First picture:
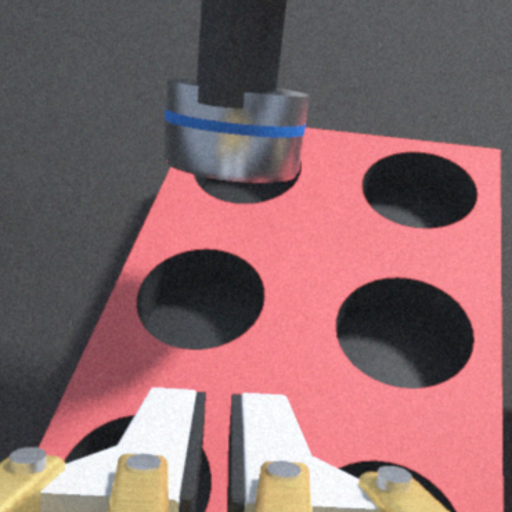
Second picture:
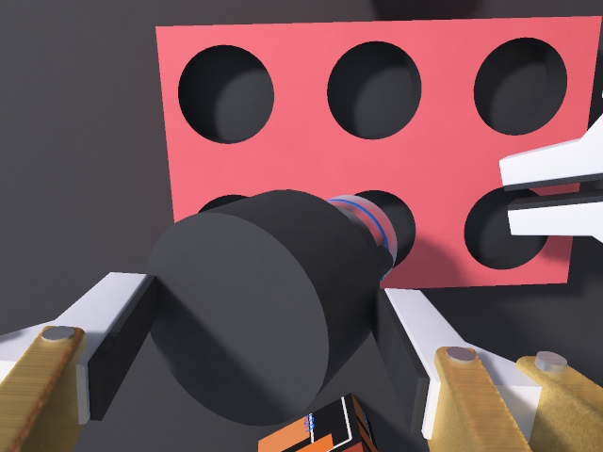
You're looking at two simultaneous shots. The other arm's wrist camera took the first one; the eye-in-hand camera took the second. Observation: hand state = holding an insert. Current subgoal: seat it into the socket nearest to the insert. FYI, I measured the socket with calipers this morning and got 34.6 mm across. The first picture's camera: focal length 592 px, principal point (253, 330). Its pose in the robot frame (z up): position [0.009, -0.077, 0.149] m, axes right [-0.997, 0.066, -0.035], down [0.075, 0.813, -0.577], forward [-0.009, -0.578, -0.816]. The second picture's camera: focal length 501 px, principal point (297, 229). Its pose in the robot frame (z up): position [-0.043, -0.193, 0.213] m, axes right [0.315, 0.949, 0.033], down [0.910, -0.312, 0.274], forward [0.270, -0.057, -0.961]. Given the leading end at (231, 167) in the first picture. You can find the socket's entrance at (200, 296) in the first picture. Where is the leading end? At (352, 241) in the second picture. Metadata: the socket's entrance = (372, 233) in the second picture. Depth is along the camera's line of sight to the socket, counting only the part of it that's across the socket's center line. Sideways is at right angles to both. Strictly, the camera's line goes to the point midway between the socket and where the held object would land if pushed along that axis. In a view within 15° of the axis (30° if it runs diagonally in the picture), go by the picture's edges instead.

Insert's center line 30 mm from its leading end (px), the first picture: (244, 22)
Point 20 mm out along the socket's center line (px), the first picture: (191, 244)
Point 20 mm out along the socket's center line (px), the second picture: (382, 249)
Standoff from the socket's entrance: 0.034 m
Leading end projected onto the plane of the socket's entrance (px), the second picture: (339, 215)
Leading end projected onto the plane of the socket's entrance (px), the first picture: (239, 265)

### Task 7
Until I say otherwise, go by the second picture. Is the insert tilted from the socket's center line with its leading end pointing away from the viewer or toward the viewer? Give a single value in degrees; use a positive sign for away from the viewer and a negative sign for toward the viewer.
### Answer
17

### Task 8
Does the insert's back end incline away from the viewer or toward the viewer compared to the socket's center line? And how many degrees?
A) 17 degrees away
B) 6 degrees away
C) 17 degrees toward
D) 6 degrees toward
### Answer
C

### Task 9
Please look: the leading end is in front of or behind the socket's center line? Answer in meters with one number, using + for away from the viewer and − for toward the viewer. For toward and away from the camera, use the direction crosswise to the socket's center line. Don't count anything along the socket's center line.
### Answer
-0.013

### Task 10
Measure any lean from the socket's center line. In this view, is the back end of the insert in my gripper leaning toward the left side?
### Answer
Yes

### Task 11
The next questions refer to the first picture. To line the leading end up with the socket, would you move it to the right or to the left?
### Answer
Left
